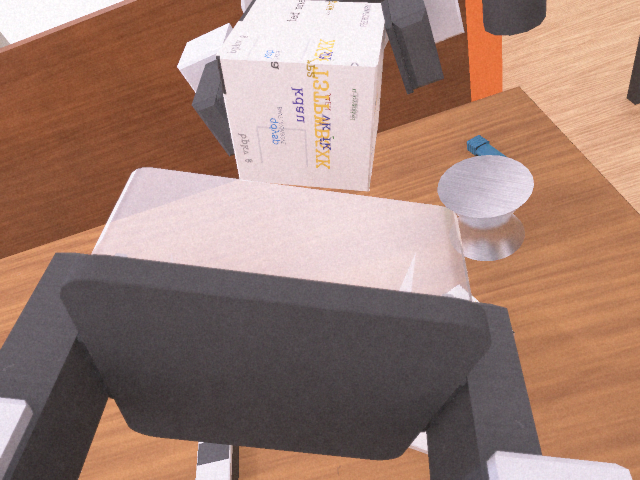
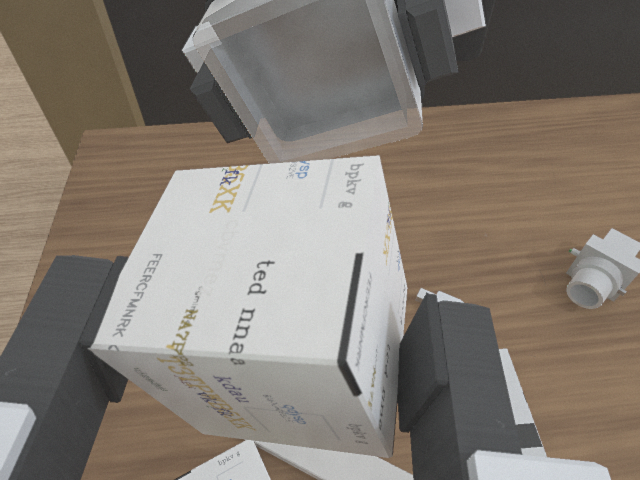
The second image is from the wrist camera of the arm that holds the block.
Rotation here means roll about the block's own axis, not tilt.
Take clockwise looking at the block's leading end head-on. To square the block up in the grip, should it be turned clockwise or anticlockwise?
Anticlockwise
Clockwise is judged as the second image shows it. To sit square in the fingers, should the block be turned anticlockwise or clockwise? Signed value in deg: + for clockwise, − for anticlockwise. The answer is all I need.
+22
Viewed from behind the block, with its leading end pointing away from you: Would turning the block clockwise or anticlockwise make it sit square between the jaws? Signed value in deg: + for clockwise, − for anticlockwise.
+22
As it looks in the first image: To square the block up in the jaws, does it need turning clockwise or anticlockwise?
Anticlockwise
